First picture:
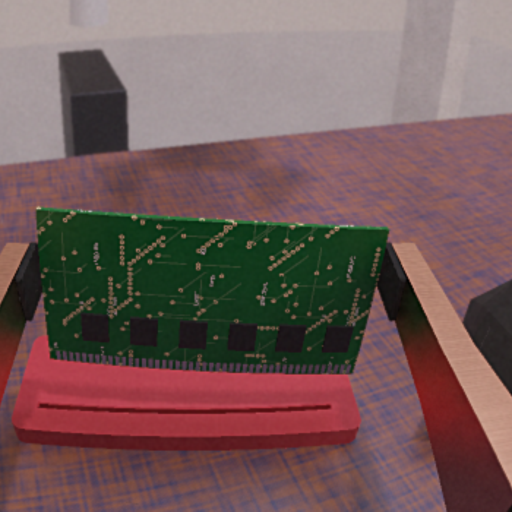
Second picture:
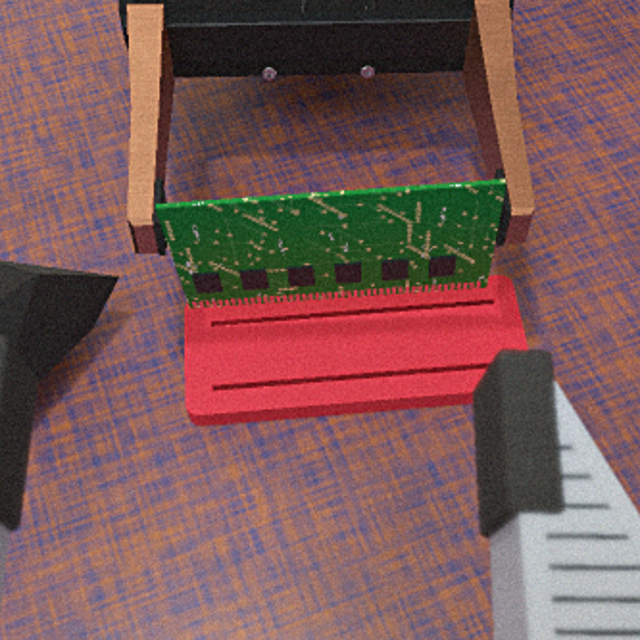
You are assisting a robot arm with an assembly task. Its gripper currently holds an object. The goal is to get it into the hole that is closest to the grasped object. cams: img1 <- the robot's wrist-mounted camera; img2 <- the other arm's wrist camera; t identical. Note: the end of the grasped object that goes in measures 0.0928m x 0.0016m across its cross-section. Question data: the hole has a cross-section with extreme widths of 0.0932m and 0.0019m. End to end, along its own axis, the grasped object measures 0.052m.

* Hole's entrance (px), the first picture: (184, 410)
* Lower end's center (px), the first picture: (202, 370)
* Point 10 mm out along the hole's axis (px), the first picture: (184, 390)
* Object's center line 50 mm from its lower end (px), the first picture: (214, 225)
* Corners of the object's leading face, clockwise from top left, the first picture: (58, 356), (344, 371), (345, 374), (57, 360)
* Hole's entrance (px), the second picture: (353, 312)
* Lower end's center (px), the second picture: (337, 296)
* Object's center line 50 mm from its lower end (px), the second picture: (330, 196)
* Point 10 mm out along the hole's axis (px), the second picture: (353, 294)
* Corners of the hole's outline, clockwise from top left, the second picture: (217, 320), (487, 299), (488, 303), (217, 325)
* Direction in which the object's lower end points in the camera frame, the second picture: [0.04, 0.47, 0.88]
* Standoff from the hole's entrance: 15.0 mm
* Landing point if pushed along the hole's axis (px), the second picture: (338, 322)
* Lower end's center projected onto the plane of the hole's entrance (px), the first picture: (201, 402)
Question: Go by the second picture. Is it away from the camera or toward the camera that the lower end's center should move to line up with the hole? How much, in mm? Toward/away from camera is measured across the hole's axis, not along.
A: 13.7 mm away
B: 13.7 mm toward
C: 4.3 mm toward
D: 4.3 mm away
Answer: D
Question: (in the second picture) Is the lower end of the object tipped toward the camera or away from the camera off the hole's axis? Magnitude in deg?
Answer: Away, 4 degrees
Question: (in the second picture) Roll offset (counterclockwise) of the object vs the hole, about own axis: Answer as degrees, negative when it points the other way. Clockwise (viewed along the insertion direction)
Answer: -2
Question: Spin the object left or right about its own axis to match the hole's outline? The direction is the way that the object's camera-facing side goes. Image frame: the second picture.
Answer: Right
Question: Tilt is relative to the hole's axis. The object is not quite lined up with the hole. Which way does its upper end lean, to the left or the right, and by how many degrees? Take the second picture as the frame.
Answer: To the left, 2°
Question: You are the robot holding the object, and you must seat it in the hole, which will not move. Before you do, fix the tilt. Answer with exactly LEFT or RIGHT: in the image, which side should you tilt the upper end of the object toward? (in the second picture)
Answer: RIGHT
